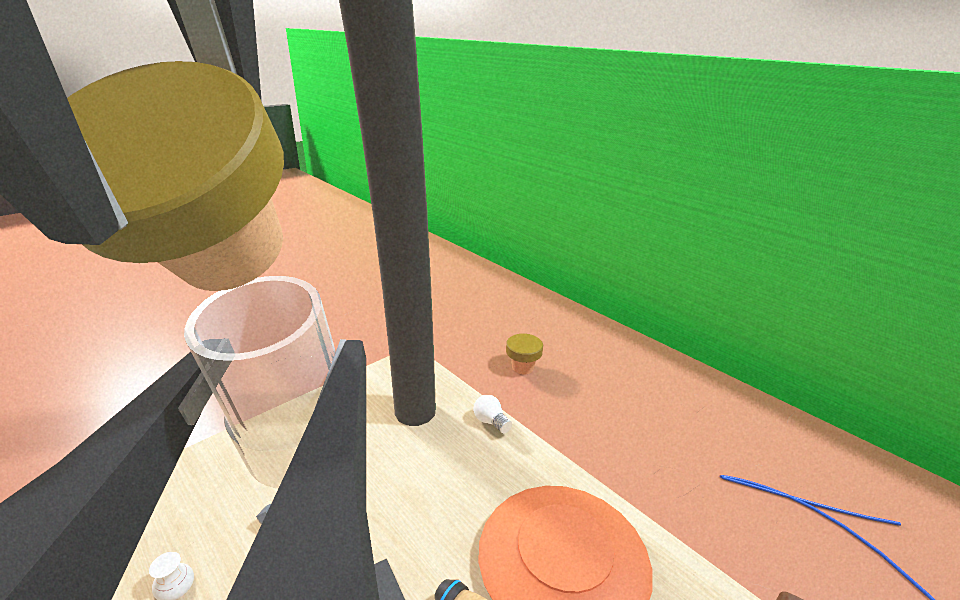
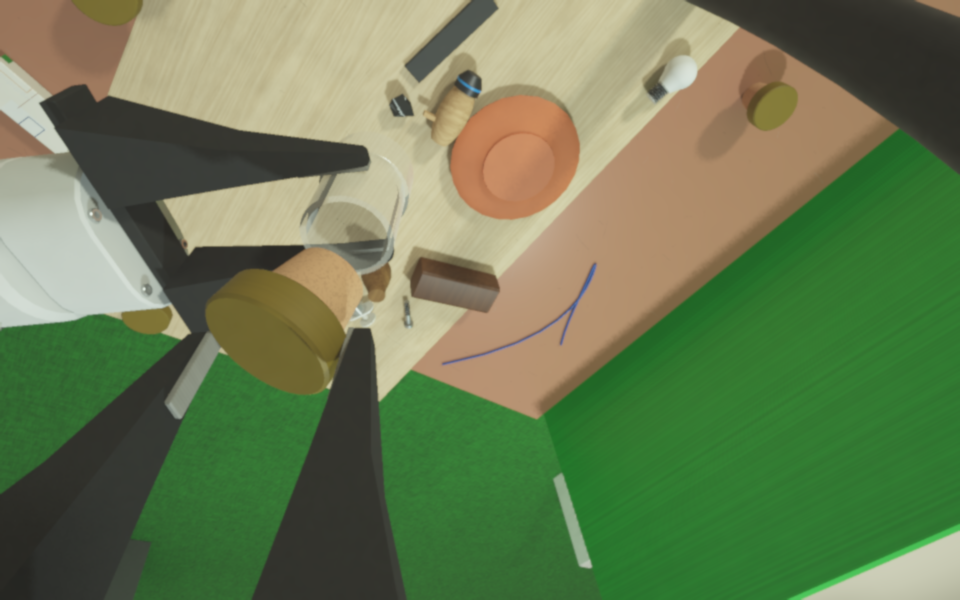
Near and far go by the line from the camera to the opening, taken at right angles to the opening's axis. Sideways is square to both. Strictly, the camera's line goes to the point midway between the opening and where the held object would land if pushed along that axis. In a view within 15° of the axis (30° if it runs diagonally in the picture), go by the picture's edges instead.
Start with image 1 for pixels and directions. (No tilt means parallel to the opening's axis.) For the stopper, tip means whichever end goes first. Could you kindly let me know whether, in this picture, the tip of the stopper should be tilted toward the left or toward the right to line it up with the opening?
The tip should be tilted toward the left.
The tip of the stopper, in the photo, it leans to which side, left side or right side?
right
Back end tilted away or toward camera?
toward
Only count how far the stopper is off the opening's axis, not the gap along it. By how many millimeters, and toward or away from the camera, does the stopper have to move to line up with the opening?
2.0 mm away from the camera.
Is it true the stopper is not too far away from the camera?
Yes
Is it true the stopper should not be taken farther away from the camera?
No
